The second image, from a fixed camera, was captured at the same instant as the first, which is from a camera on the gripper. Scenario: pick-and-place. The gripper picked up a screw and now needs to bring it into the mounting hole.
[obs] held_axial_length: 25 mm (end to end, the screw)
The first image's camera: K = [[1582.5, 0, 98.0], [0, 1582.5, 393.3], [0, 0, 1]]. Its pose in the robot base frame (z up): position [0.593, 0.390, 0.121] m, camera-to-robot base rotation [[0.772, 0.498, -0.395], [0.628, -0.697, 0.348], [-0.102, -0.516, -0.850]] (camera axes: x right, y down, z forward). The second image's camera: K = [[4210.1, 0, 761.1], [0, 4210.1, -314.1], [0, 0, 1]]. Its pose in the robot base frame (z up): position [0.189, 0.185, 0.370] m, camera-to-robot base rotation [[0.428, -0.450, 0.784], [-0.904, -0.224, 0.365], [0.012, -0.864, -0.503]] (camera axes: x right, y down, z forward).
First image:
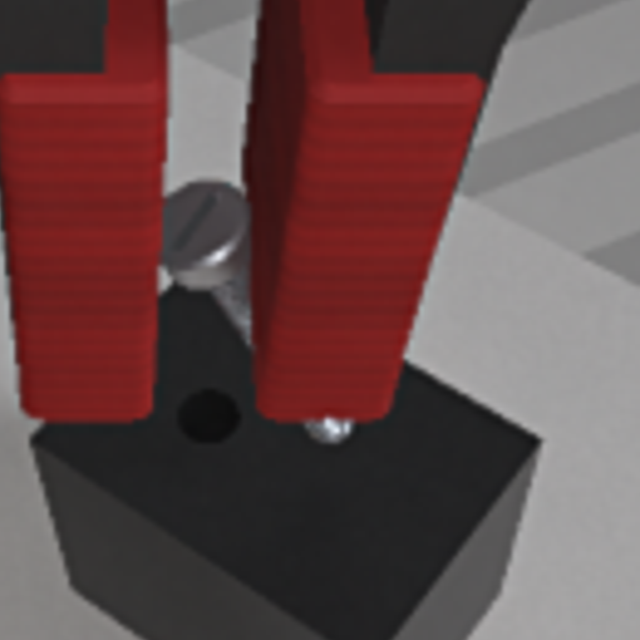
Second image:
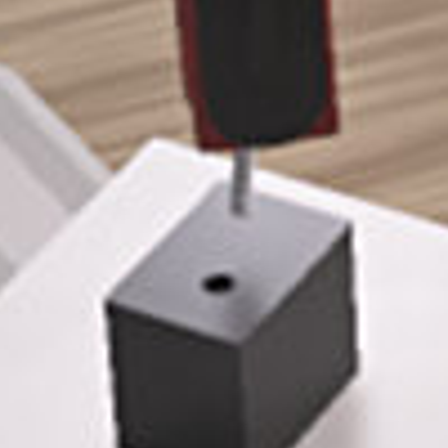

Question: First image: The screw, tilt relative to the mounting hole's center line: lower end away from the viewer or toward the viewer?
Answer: Away
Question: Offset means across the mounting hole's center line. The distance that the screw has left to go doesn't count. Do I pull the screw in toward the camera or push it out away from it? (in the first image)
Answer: Push it out away from the camera, 4.0 mm.
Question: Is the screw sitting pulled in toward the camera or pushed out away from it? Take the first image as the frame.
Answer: Pulled in toward the camera, 4.0 mm.
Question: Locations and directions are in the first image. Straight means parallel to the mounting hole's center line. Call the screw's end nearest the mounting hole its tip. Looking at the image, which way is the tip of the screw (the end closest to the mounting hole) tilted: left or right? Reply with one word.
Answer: right
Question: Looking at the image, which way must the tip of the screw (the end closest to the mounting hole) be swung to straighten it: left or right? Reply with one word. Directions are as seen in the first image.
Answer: left
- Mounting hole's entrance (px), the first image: [208, 416]
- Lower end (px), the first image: [330, 424]
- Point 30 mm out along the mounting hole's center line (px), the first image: [184, 139]
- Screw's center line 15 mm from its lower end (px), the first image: [258, 315]
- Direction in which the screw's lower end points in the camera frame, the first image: [0.40, 0.44, 0.80]
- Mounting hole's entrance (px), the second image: [218, 284]
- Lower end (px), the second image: [240, 209]
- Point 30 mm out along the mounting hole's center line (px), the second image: [206, 97]
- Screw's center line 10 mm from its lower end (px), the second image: [243, 164]
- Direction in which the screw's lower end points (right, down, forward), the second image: [-0.12, 0.68, 0.72]
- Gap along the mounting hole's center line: 5.4 mm
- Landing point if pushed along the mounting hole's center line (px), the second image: [242, 242]
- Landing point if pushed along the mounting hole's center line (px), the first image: [329, 464]
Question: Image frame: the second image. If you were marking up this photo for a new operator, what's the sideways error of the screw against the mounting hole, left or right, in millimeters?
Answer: Right, 3.5 mm
